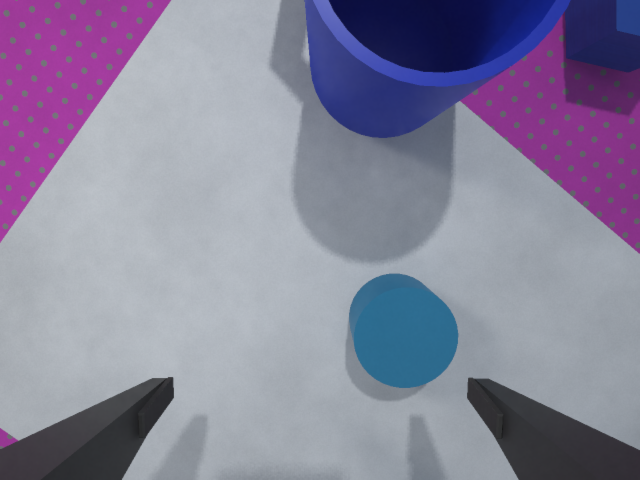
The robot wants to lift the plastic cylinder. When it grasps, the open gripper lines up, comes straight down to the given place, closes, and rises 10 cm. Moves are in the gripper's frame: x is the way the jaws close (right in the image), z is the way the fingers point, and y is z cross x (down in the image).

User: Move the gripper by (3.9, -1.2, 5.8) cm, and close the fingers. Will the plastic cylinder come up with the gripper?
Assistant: Yes

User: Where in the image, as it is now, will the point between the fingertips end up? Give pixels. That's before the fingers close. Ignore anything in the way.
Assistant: (401, 306)
